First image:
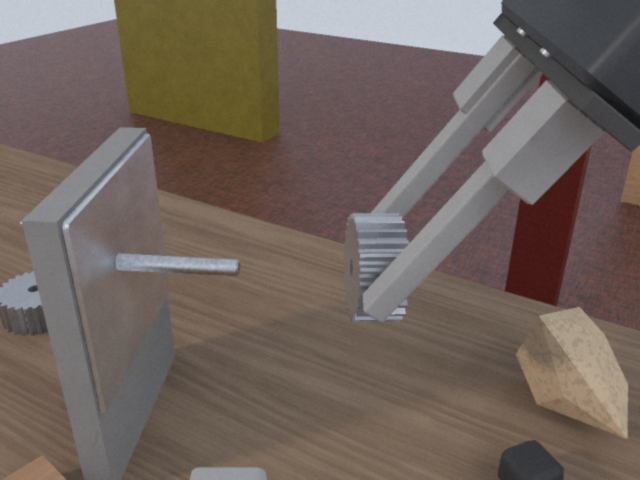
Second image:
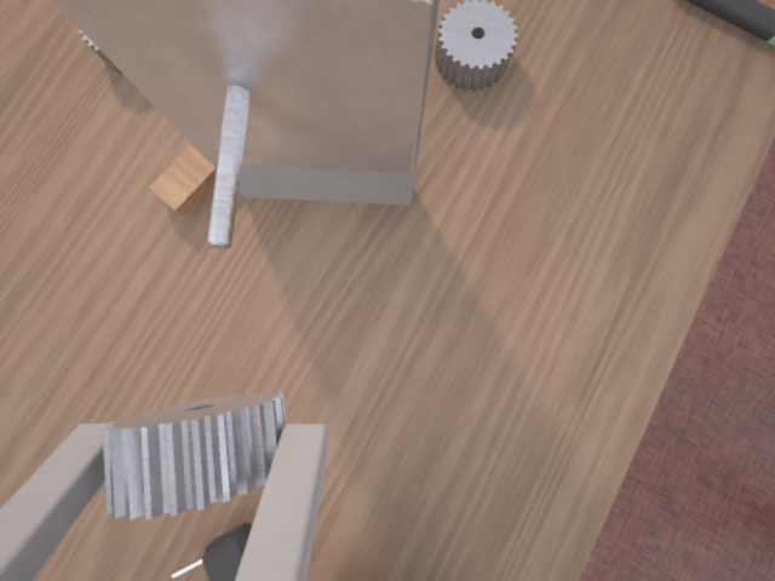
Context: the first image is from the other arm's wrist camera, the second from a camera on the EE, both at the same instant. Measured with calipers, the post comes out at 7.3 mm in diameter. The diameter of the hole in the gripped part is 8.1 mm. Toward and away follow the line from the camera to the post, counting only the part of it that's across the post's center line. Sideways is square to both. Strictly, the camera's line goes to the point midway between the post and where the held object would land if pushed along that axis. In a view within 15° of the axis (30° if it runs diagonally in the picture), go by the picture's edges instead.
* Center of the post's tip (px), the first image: (239, 268)
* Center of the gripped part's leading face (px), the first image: (351, 267)
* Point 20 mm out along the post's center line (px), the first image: (284, 270)
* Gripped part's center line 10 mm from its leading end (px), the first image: (374, 267)
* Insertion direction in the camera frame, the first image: [-1.00, -0.05, 0.07]
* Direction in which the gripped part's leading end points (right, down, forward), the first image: [-0.99, 0.00, -0.11]
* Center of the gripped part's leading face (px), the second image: (200, 407)
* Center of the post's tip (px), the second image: (219, 247)
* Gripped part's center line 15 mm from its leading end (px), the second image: (204, 460)
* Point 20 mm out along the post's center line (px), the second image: (210, 309)
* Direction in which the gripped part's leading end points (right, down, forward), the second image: [-0.13, -0.99, 0.11]
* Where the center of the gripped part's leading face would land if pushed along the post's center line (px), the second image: (221, 245)
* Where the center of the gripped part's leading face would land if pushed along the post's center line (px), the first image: (239, 262)

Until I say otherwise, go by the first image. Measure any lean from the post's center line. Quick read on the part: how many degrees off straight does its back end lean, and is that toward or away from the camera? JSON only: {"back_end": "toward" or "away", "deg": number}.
{"back_end": "away", "deg": 10}

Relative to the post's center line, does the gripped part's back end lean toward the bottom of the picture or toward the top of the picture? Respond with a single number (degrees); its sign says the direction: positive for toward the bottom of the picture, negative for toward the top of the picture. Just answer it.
-3

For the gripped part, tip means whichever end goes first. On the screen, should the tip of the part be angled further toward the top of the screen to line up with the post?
Yes

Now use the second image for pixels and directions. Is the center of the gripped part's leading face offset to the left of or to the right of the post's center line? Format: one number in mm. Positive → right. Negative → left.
+0.7

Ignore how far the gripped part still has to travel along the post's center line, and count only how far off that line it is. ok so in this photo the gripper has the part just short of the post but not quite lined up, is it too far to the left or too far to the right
too far to the right
